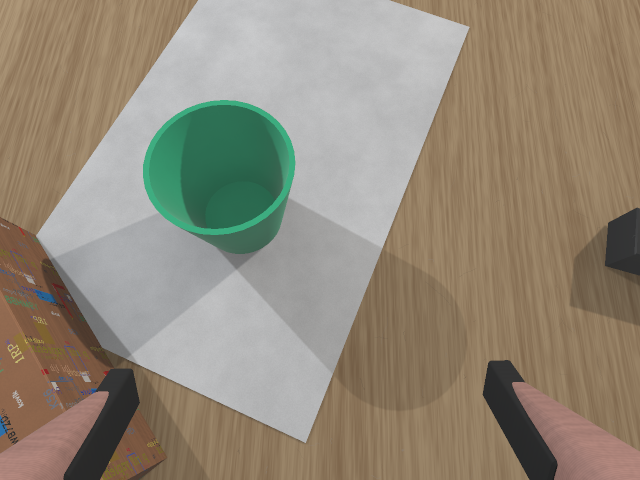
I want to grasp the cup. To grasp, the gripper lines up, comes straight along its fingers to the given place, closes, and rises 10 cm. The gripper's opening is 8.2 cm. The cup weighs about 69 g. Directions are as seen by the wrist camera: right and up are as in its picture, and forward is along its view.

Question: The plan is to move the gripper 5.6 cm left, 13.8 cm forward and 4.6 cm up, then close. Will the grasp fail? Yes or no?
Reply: Yes

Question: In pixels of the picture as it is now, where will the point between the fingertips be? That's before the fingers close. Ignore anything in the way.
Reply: [219, 218]
